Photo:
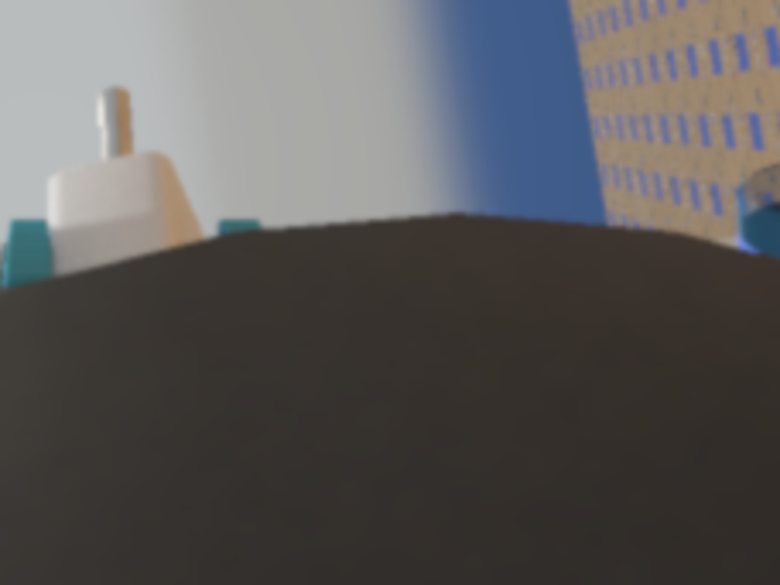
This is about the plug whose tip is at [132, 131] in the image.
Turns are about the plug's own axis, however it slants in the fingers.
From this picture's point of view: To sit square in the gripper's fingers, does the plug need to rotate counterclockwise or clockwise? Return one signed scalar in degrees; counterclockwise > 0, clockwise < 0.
-20.3
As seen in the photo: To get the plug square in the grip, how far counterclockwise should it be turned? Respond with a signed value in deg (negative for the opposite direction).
-20.3
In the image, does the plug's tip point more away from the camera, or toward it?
away
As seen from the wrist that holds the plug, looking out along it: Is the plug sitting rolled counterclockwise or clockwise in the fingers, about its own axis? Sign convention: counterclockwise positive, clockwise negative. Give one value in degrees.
20.3
